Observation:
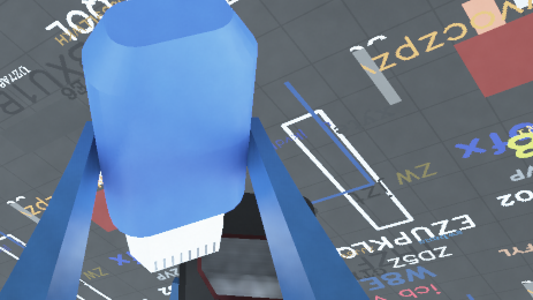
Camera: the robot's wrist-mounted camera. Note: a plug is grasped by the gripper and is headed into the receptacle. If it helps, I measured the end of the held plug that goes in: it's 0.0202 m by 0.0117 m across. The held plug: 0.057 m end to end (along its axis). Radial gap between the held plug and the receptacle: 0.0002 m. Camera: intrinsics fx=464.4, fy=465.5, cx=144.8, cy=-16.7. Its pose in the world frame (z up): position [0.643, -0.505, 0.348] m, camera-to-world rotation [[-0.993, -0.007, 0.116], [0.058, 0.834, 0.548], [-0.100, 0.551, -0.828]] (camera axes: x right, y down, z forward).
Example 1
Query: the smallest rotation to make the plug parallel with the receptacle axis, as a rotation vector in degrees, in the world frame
[0, 0, 0]

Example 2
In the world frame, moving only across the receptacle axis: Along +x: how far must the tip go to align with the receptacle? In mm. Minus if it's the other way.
-15.6

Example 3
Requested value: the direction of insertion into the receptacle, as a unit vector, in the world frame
[0.00, 1.00, 0.02]

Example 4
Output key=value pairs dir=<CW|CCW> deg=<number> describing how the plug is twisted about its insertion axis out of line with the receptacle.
dir=CCW deg=21

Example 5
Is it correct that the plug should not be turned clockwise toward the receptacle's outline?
No

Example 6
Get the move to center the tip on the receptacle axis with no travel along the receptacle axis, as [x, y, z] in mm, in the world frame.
[-15.6, 0.0, -0.3]

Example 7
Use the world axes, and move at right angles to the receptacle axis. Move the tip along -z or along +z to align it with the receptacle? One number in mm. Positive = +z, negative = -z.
-0.3
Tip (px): [175, 234]
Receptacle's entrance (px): [248, 266]
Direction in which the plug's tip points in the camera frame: [0.06, 0.84, 0.54]
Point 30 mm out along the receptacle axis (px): [259, 181]

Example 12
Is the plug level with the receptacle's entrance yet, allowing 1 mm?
No
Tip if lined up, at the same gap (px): [252, 238]
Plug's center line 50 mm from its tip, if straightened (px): [169, 50]
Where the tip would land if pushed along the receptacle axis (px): [177, 262]
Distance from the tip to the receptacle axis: 15.6 mm
